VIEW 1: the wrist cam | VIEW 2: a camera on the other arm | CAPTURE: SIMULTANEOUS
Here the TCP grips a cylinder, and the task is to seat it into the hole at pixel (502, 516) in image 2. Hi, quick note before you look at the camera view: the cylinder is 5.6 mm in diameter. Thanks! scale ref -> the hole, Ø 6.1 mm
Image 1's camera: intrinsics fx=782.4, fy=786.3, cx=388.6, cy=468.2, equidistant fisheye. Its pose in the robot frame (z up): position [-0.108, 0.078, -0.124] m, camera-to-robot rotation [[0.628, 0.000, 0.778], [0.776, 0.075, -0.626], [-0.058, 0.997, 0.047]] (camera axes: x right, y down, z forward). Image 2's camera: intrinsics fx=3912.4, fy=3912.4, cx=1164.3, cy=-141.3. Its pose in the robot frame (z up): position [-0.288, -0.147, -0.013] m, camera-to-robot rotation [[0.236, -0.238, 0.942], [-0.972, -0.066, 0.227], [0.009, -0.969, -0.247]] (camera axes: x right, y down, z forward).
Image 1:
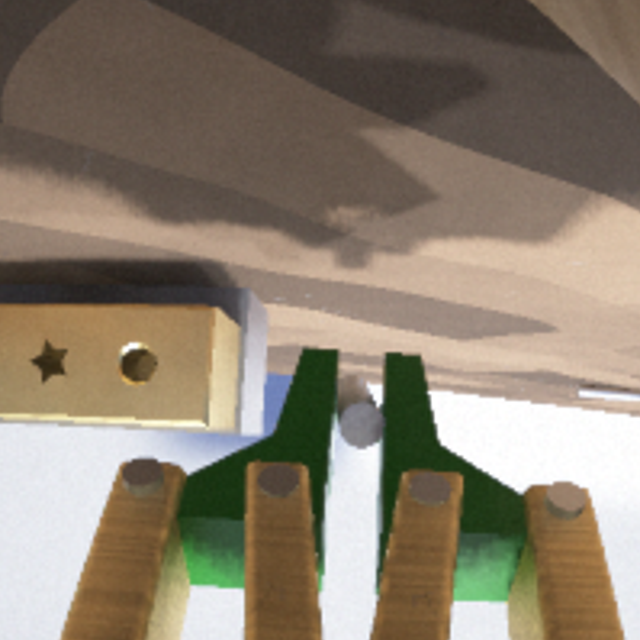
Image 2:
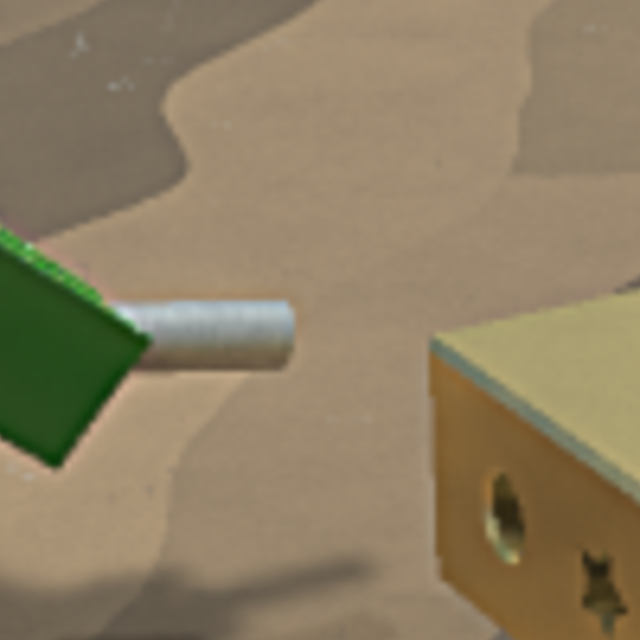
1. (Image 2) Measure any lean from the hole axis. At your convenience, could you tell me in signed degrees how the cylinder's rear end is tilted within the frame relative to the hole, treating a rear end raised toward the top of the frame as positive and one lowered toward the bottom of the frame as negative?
+10.2°
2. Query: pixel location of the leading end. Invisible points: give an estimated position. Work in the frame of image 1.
(351, 391)
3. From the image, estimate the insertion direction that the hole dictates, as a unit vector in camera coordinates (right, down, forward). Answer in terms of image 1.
[-0.04, -0.05, 1.00]
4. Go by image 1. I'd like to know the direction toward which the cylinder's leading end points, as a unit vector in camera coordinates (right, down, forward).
[-0.09, -0.22, 0.97]
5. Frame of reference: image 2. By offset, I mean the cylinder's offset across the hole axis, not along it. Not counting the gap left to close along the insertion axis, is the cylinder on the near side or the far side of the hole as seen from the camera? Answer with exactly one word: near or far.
far
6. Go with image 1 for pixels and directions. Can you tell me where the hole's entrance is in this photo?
(136, 364)
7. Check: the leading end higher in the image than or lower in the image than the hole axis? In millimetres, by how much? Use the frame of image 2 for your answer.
17.6 mm higher
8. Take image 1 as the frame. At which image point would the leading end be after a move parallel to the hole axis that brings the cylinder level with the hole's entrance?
(351, 392)
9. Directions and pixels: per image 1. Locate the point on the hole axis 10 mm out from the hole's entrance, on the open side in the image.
(119, 359)
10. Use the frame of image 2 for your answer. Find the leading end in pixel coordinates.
(281, 334)
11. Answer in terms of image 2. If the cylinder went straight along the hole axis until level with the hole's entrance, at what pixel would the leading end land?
(304, 330)
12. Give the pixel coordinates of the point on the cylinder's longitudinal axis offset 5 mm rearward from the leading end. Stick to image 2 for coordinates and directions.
(222, 336)
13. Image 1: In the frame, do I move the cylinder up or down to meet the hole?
up
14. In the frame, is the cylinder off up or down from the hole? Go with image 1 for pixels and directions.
down
